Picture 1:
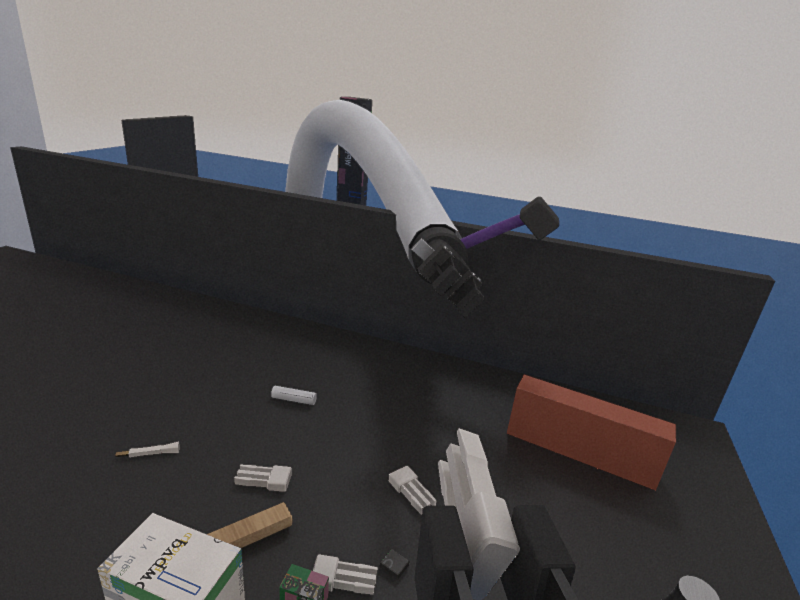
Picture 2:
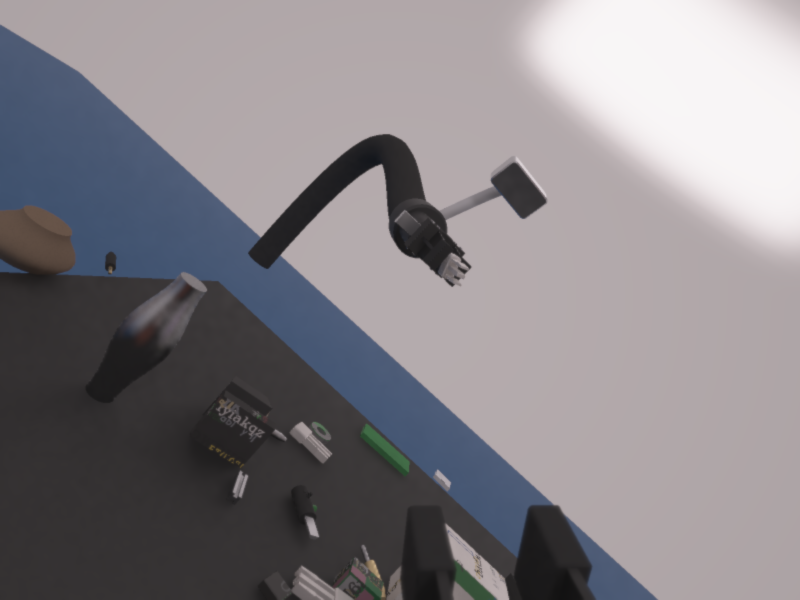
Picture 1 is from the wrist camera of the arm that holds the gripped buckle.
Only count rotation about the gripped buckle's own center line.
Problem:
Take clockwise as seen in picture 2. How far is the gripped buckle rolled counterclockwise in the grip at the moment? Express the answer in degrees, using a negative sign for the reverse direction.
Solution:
19.1

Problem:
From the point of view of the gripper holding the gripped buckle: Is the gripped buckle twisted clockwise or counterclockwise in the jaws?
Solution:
clockwise
